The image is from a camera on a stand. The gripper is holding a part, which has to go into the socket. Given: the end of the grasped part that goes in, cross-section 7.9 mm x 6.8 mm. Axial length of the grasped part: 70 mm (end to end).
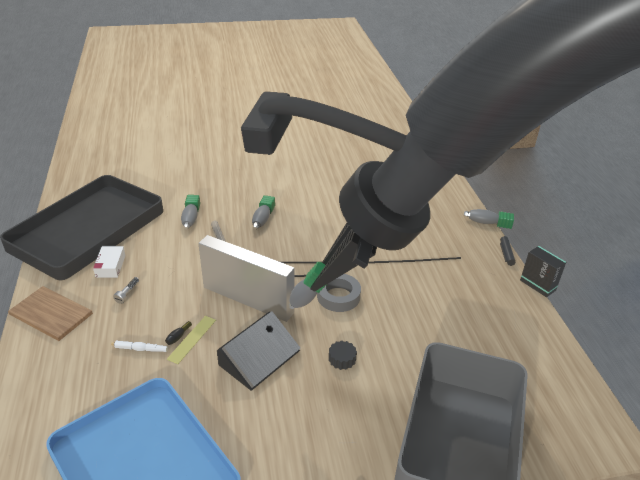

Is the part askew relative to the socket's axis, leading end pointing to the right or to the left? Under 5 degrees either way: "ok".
ok
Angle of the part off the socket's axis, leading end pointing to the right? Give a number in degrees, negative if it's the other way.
-3
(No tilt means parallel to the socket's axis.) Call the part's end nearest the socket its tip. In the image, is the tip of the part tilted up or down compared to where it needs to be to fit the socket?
down
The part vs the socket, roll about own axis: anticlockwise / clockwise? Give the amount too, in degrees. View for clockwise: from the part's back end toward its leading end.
Unclear from this view: somewhere between 6 degrees anticlockwise and 41 degrees anticlockwise. A closer look or another angle would help.
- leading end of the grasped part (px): [291, 306]
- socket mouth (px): [269, 328]
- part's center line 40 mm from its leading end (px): [309, 286]
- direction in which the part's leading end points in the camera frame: [-0.47, 0.55, 0.69]
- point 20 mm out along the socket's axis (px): [276, 322]
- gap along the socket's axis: 68.9 mm
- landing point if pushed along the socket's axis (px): [267, 328]
